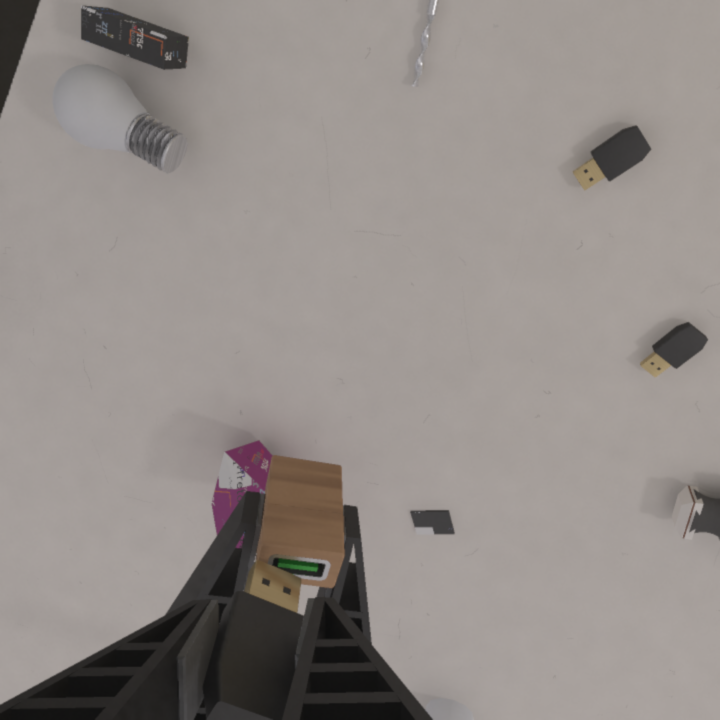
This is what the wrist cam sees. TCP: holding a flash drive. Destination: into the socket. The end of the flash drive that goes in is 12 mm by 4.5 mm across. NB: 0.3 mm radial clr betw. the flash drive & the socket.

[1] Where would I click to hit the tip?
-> [275, 574]

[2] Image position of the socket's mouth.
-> [298, 567]

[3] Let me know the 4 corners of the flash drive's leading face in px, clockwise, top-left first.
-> [256, 558], [302, 577], [294, 590], [248, 571]

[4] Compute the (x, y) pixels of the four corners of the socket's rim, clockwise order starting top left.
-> [273, 557], [326, 563], [321, 577], [270, 571]

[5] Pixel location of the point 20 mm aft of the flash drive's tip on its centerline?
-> [262, 646]

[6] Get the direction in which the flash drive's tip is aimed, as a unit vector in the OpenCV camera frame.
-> [0.00, -0.38, 0.92]

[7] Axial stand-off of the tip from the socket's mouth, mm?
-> 1.9 mm

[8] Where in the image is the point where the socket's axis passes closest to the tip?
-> [298, 574]

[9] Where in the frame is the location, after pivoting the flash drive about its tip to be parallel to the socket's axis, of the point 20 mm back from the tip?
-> [267, 655]

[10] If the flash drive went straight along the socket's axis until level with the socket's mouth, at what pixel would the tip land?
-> [276, 567]

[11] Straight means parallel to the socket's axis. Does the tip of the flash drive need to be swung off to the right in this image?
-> No.

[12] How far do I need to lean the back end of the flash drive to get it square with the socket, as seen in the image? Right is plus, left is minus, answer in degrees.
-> 3°

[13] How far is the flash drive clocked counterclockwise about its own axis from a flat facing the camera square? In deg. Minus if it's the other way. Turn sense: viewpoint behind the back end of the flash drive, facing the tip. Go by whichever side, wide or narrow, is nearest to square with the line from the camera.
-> -18

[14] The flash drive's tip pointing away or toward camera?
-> away

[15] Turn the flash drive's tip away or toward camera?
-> toward

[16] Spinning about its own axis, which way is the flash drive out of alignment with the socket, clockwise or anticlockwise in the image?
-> It's out clockwise.

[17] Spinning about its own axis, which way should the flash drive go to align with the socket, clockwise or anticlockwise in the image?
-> It should go anticlockwise.

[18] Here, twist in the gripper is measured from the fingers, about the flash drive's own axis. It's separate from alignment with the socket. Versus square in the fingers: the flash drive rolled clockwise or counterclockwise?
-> Clockwise

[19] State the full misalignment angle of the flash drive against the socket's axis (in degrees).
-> 8
